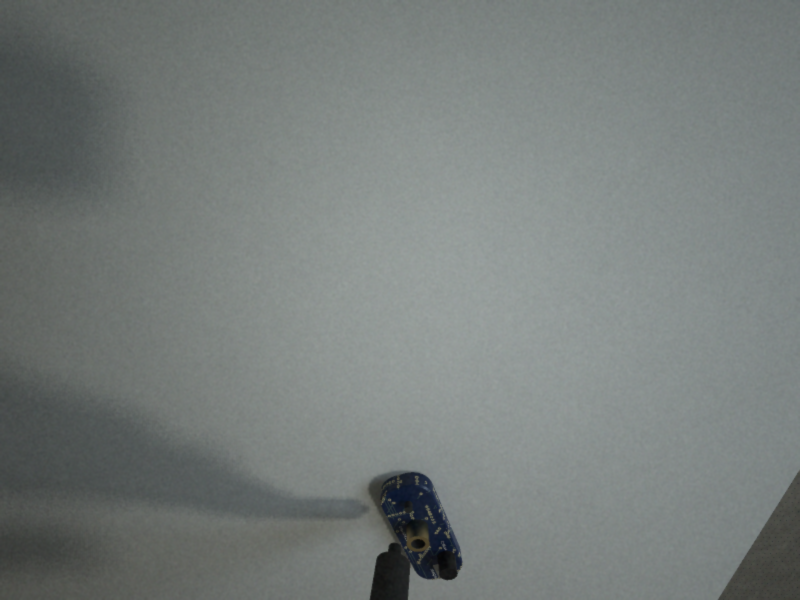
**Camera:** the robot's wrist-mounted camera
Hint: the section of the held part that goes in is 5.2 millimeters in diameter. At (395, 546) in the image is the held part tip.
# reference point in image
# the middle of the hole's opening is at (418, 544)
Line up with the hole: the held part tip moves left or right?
right
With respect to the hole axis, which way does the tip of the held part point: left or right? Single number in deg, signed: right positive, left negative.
6.8
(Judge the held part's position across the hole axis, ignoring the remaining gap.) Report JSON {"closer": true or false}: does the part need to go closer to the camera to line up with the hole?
{"closer": false}
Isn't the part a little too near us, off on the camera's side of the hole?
Yes
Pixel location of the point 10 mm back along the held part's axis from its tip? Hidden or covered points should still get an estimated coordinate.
(391, 577)
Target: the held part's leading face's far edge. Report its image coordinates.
(395, 551)
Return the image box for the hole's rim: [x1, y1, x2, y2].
[411, 539, 425, 548]
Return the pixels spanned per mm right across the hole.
2.5
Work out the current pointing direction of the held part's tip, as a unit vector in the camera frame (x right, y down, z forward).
[0.12, -0.32, 0.94]
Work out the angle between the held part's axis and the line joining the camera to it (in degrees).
60.1
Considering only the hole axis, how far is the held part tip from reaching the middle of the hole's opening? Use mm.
1 mm
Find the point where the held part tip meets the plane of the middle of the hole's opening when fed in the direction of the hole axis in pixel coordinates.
(395, 542)
